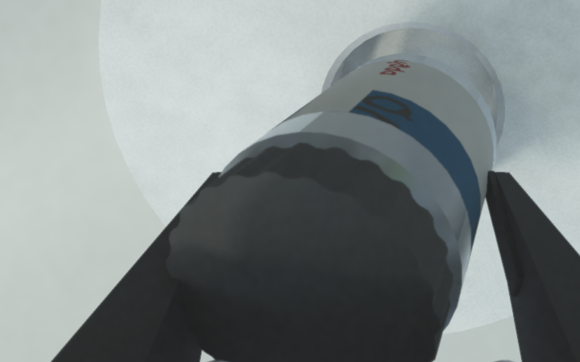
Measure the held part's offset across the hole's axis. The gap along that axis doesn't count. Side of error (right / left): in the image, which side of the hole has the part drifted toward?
Right

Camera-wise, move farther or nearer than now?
Nearer

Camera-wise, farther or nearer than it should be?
Farther

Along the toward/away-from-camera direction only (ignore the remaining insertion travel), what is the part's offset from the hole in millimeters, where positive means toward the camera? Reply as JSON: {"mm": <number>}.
{"mm": -2.8}

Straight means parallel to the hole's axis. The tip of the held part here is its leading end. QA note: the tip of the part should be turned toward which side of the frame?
Left

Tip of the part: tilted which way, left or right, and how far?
9° to the right
